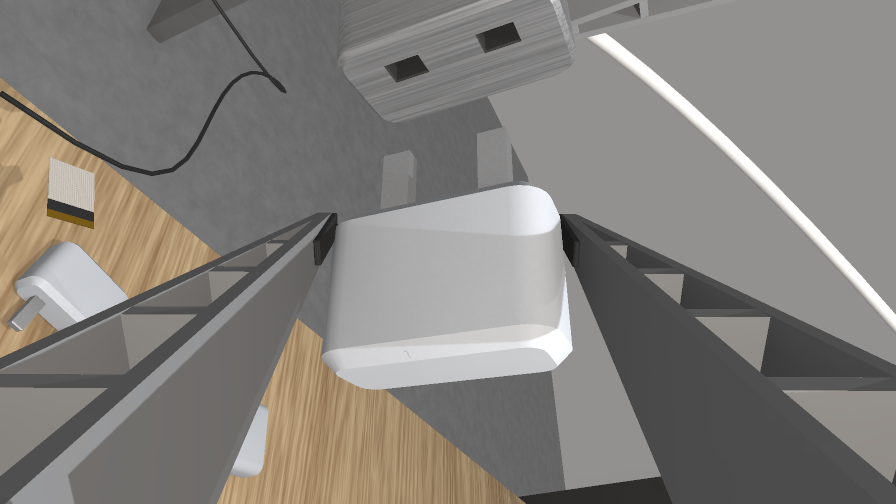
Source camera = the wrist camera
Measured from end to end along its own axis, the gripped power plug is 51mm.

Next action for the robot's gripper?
Swing the gripped power plug's back end 3° right and 3° to the far side, pivoting on its leading end. Shift the gripped power plug 3 mm right and 8 mm to the near side. Then slide it straight in.

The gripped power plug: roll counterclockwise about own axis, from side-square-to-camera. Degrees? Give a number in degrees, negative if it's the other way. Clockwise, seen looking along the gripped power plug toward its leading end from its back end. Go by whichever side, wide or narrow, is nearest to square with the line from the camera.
22

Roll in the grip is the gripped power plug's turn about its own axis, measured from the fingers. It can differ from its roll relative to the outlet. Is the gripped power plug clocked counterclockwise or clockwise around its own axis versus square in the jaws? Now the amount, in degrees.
22° counterclockwise

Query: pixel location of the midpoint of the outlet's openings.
[451, 53]

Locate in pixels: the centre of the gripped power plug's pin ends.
[445, 145]

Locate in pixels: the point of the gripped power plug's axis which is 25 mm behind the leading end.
[445, 246]

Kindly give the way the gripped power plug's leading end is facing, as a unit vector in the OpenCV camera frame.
[0.00, -0.88, 0.47]

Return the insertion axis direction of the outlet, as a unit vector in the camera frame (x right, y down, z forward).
[-0.05, -0.90, 0.43]

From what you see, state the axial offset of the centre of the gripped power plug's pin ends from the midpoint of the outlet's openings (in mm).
19

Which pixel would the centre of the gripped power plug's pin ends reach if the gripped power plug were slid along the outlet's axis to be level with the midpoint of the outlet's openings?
[441, 77]

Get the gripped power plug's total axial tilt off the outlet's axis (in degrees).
4
